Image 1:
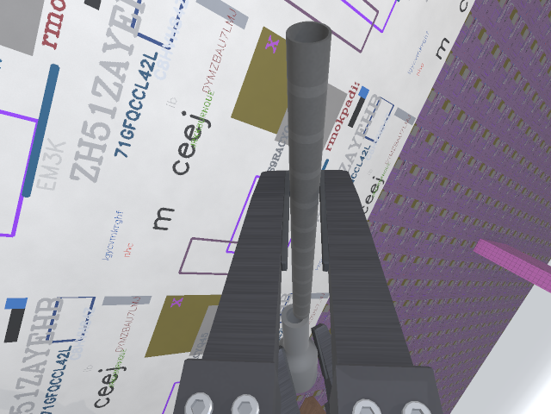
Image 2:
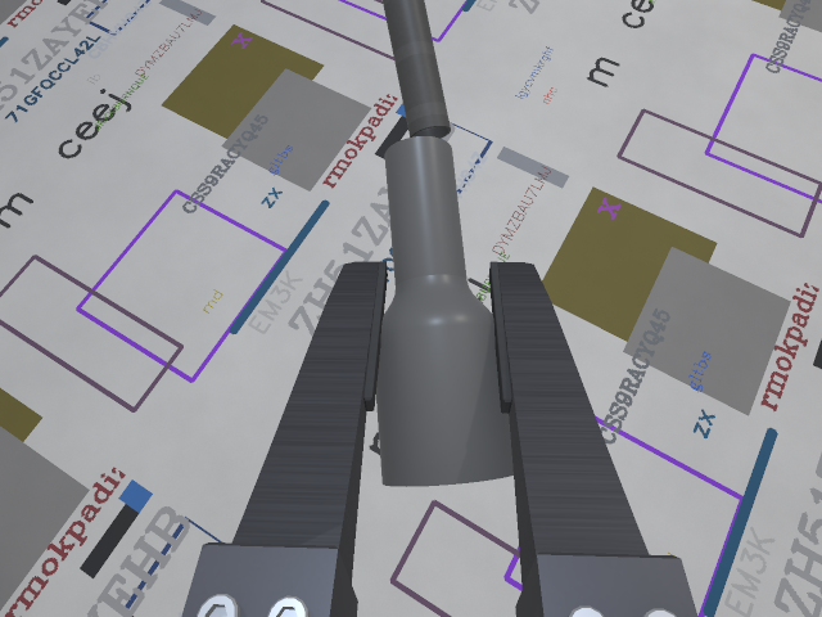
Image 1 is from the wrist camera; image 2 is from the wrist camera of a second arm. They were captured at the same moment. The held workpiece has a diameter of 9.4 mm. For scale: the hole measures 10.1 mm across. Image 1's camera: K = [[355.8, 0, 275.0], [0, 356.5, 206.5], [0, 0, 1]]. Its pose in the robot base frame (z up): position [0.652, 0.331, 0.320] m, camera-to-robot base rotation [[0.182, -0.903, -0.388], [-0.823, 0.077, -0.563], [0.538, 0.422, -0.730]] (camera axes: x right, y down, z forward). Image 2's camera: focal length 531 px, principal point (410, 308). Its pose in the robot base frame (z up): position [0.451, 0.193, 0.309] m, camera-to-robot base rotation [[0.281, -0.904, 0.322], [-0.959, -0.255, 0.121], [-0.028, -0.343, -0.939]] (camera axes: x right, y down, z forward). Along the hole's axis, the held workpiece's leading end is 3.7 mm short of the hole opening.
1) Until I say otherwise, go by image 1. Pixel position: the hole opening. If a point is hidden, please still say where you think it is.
(295, 315)
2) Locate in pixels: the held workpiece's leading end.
(301, 310)
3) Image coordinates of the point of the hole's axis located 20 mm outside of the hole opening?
(294, 293)
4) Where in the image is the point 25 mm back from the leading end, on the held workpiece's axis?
(301, 292)
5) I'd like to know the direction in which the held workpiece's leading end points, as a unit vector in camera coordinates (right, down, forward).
[0.05, 0.60, 0.80]
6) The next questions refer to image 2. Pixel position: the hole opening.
(418, 154)
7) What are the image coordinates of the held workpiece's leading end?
(430, 134)
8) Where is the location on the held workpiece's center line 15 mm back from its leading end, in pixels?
(417, 71)
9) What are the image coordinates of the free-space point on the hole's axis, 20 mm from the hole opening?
(411, 77)
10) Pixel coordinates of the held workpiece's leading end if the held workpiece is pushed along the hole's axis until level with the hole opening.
(432, 149)
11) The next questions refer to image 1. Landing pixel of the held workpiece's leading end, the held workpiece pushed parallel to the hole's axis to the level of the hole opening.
(301, 314)
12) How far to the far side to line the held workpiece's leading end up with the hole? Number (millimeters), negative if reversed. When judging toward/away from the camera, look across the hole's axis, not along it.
-0.4
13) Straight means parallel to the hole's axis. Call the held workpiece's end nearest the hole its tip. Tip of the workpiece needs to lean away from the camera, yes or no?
No
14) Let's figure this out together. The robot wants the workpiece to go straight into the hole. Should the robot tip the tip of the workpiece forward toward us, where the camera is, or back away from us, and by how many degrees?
Forward toward us, 12 degrees.
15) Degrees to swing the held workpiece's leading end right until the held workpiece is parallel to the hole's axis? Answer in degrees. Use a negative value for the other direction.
1
